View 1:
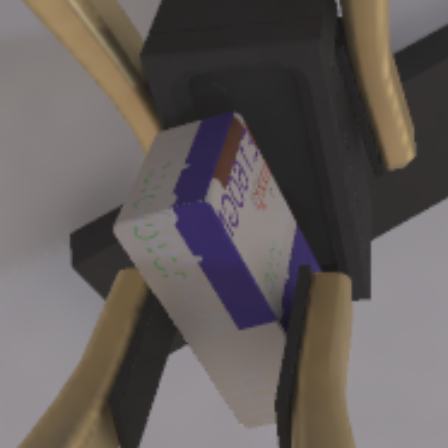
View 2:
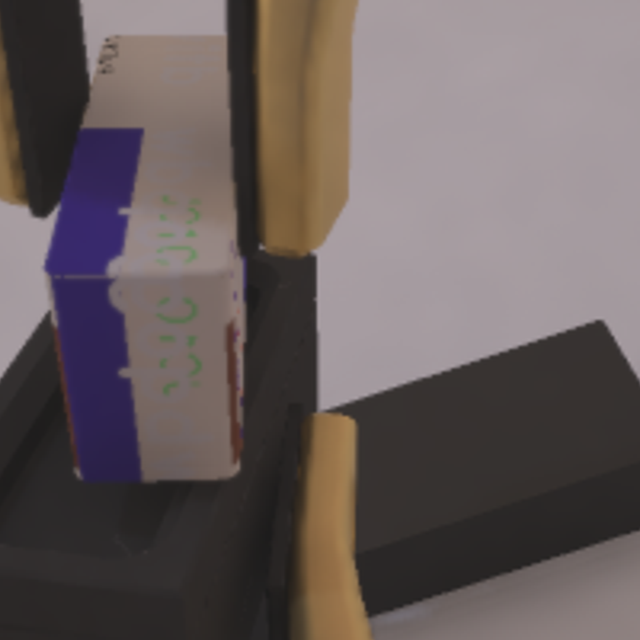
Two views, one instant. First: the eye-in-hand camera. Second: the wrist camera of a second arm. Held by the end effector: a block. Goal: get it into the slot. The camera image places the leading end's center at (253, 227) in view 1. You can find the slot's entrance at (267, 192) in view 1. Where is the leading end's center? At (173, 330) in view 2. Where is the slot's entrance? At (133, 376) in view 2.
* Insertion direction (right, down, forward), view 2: [-0.01, 0.85, 0.52]
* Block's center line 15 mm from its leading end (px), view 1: (235, 294)
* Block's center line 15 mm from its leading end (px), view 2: (162, 196)
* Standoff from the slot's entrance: 3 mm
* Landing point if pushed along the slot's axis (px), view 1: (255, 215)

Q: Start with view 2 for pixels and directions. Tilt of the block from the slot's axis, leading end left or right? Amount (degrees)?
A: 0°

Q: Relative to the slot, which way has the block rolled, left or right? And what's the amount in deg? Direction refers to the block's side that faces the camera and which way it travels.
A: 13° right

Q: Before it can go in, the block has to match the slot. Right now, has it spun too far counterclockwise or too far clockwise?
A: counterclockwise
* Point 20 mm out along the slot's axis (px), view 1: (252, 289)

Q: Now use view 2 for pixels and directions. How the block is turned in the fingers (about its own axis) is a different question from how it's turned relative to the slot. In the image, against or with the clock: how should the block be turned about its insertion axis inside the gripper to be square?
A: with the clock

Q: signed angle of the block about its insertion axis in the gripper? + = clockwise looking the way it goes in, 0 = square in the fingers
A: -20°
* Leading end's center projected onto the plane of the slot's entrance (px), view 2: (175, 353)

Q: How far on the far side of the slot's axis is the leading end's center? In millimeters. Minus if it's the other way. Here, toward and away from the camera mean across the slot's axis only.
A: 3

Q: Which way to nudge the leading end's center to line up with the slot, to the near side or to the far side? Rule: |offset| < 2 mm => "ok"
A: Near side

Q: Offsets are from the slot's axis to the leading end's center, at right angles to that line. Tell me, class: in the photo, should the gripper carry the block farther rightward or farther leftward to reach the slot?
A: It should carry it farther leftward.

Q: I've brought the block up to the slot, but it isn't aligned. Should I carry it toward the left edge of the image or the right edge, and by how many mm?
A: The left edge, 4 mm

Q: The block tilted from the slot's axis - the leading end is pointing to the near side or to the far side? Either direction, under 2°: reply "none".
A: Far side
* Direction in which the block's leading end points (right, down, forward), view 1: [0.00, -0.56, 0.83]

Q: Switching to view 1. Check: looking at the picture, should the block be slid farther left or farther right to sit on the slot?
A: Farther right
